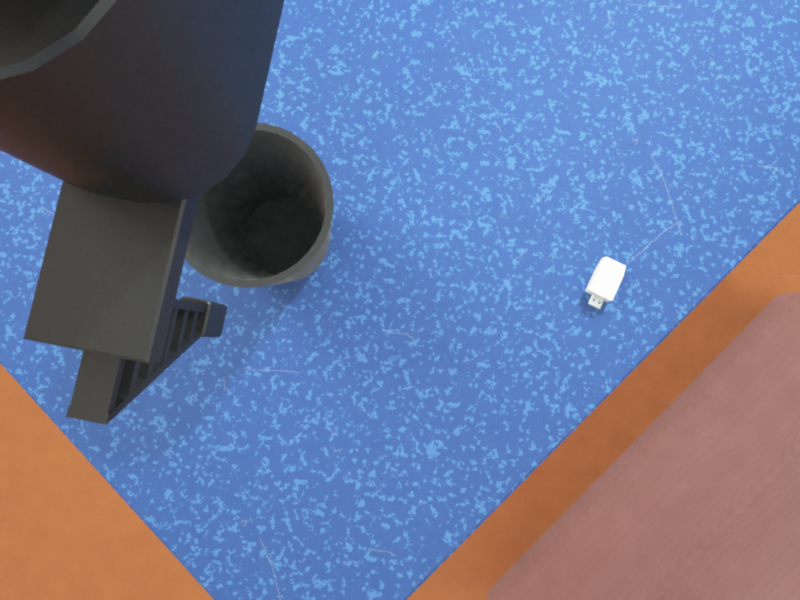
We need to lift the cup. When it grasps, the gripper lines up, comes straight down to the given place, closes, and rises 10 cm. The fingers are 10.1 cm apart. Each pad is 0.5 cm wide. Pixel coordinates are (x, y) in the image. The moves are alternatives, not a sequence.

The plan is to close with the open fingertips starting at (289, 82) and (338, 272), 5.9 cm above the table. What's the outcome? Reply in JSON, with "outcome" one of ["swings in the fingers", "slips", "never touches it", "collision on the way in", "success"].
{"outcome": "slips"}

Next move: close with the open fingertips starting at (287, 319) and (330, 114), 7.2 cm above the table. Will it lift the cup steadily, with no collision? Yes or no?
No

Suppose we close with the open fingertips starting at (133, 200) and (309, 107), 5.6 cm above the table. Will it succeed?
No

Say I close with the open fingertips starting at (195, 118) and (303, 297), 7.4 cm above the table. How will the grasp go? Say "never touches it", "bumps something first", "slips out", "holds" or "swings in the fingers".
holds

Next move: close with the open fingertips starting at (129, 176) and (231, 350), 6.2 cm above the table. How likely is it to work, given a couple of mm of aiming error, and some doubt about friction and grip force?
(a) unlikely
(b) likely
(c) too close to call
a

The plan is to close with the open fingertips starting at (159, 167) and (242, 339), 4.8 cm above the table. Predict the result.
It slips out as the fingers close.
